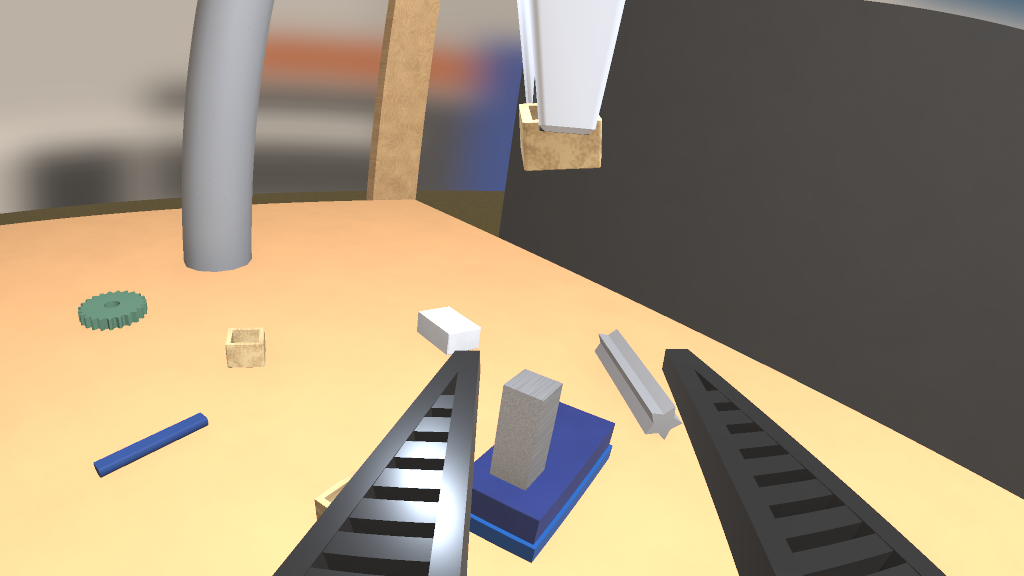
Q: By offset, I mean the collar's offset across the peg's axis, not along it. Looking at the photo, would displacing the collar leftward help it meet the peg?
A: No
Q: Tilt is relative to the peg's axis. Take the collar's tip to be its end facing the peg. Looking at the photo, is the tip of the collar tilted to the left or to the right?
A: To the right.
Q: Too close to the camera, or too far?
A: Too far.
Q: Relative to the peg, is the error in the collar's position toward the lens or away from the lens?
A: Away from the lens
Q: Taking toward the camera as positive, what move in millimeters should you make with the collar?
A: 2.9 mm
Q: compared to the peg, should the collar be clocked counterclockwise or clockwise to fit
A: clockwise
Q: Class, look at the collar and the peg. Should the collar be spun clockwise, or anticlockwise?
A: clockwise
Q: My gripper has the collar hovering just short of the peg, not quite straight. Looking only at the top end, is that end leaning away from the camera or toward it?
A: Toward the camera.
